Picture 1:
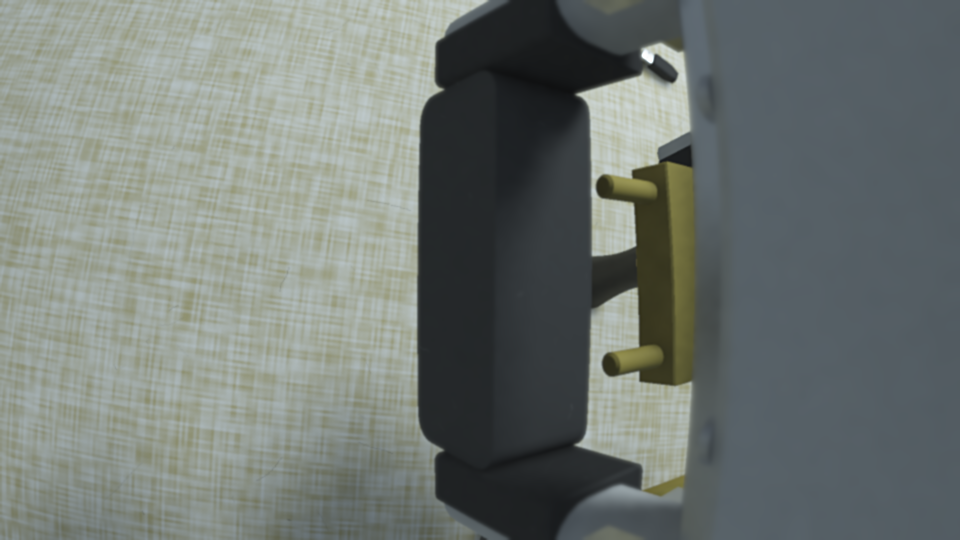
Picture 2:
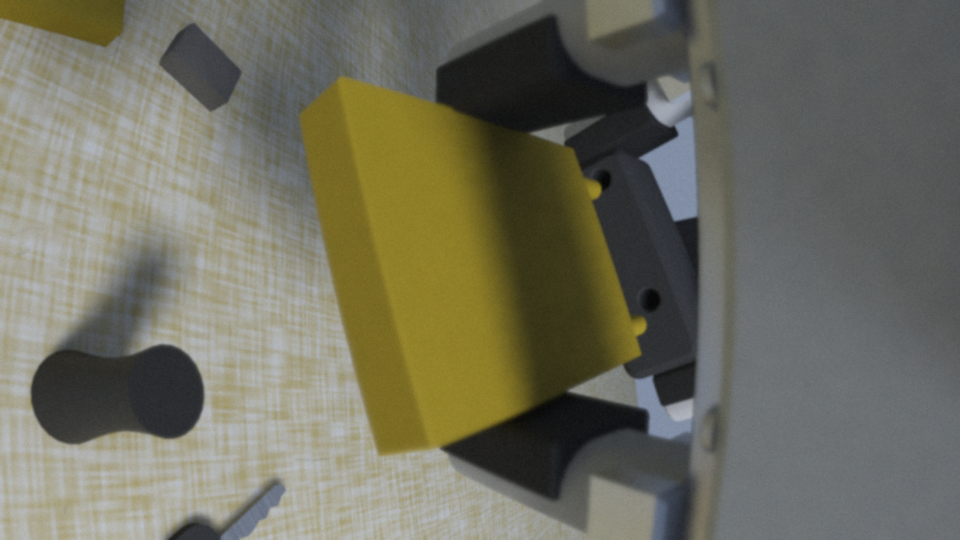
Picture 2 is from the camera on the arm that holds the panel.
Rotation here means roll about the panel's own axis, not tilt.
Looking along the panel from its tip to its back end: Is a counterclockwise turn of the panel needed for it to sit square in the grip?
yes
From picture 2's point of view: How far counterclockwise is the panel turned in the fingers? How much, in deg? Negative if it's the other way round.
19
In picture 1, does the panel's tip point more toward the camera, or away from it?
toward
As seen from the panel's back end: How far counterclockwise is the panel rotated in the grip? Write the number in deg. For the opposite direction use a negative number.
19
